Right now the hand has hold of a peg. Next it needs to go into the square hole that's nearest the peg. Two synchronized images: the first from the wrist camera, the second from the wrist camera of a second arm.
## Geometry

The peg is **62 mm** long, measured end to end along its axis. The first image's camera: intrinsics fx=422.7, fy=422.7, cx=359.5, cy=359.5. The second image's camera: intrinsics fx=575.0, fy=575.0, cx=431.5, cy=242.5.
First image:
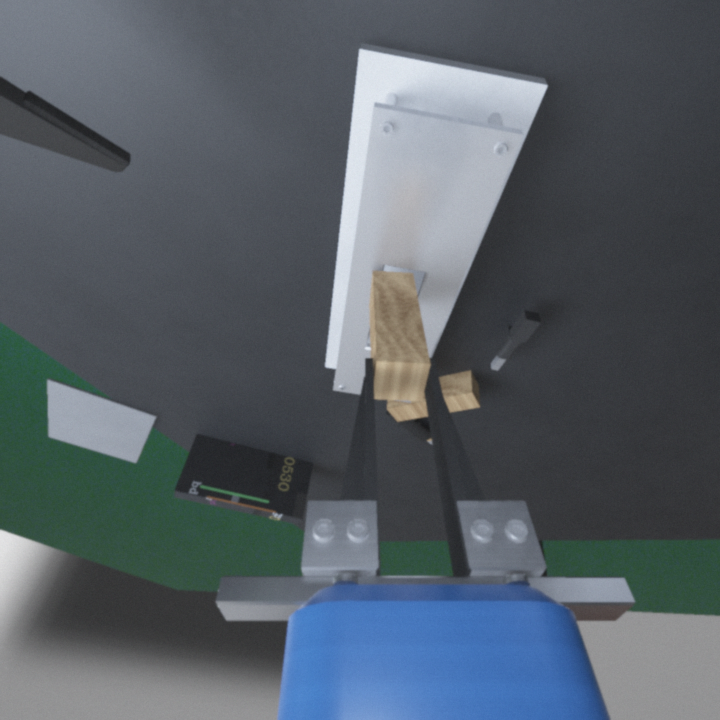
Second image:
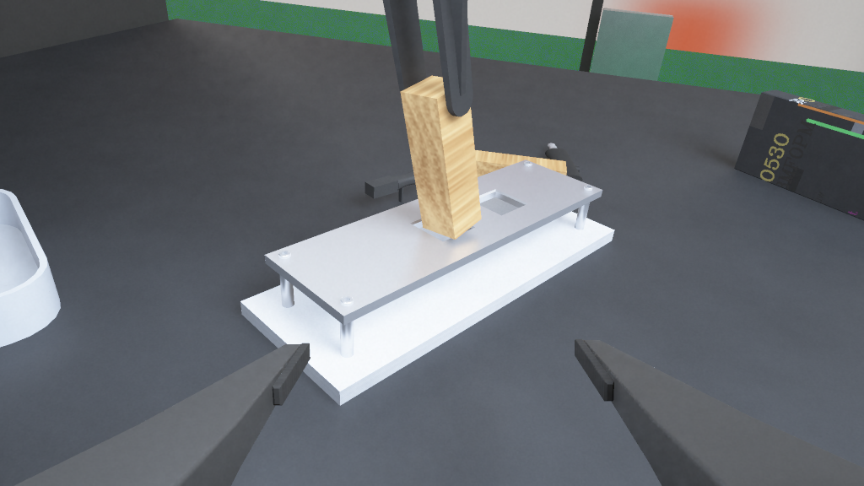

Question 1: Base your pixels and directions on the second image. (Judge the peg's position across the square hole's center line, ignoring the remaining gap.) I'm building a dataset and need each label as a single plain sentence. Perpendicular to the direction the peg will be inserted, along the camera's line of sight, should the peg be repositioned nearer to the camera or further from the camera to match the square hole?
It should be repositioned further from the camera.
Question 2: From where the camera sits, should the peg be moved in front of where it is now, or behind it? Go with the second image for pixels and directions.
behind
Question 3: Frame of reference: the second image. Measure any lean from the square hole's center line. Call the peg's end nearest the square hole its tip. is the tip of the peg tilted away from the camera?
yes
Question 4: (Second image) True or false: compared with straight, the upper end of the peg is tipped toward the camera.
True
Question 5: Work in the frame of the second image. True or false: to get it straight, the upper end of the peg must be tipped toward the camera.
False
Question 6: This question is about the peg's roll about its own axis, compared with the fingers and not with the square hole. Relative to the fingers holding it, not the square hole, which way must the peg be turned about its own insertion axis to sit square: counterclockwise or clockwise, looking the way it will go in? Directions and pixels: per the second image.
Counterclockwise
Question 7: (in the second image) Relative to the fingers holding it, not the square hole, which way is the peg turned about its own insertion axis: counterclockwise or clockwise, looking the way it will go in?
Clockwise
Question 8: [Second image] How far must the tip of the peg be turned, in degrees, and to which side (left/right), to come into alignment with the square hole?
11.0 degrees, left
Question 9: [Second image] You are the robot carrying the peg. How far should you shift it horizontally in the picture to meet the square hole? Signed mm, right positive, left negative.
-4.1 mm
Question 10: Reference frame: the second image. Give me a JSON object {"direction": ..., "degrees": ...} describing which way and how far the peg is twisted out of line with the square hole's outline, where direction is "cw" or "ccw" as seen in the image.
{"direction": "ccw", "degrees": 4.1}
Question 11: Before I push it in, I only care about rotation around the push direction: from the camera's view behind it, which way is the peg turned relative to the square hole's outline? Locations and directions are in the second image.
Counterclockwise
